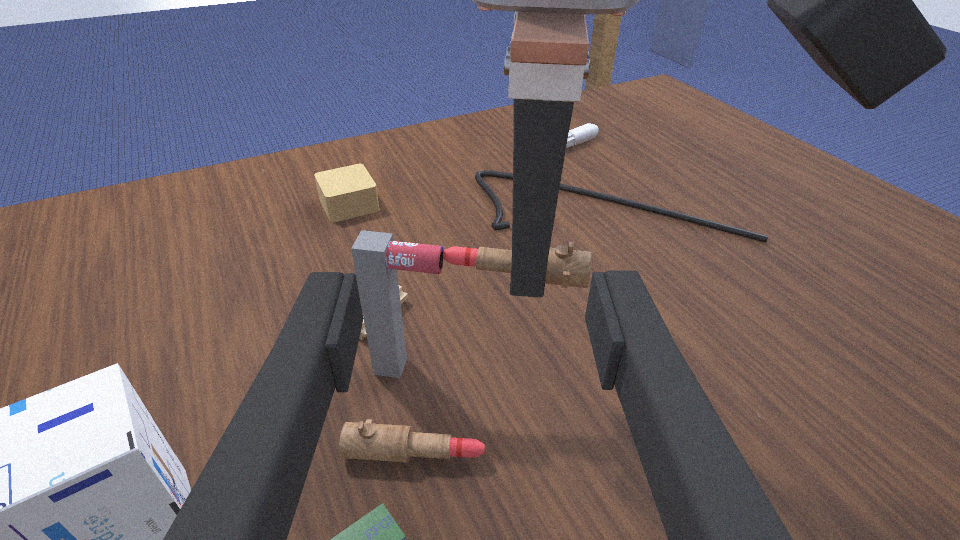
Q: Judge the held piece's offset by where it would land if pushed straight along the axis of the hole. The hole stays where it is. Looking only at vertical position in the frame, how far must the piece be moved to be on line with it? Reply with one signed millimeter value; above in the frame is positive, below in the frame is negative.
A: -2.8 mm

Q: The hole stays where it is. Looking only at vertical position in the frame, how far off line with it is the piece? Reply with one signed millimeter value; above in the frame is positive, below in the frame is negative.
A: +2.8 mm

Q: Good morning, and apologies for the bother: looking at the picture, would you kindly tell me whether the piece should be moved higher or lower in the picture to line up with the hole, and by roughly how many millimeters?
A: Lower, by 2.8 mm
